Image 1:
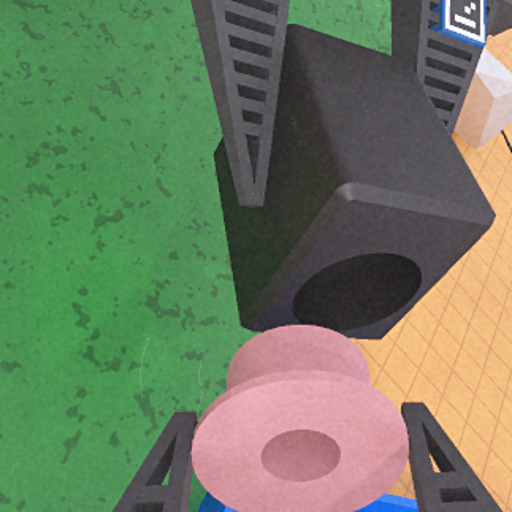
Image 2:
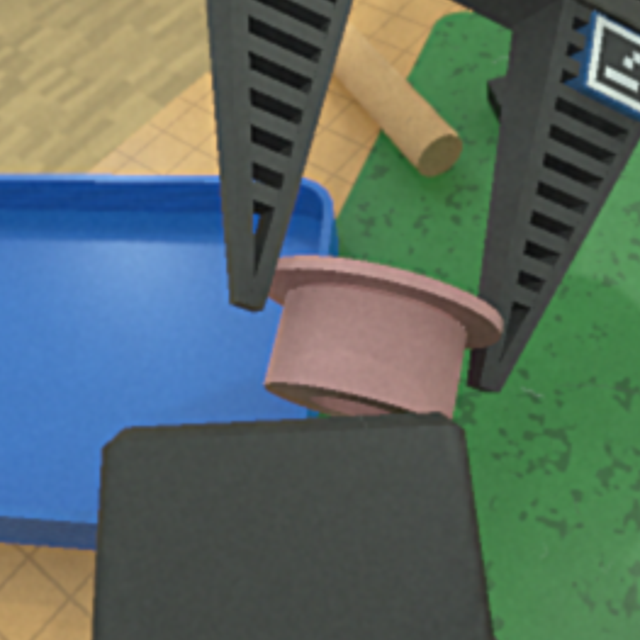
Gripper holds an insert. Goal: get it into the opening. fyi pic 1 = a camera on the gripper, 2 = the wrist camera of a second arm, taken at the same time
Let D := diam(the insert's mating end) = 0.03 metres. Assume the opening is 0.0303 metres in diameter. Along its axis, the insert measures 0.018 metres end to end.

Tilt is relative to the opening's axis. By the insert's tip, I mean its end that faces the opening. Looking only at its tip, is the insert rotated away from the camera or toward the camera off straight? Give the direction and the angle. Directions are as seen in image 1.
Away from the camera, 18°
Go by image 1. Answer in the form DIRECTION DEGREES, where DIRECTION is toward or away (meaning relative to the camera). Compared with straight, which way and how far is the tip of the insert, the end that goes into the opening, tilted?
away 18
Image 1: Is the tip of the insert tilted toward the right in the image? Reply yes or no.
yes
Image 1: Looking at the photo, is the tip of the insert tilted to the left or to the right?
To the right.
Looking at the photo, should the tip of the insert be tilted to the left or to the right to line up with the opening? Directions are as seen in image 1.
To the left.
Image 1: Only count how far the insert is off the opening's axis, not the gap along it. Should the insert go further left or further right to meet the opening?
right
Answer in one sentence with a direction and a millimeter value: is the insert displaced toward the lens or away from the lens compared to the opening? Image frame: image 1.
It is displaced 3.0 mm away from the lens.
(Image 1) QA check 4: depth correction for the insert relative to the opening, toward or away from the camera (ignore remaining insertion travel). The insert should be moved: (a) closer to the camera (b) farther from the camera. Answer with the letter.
a
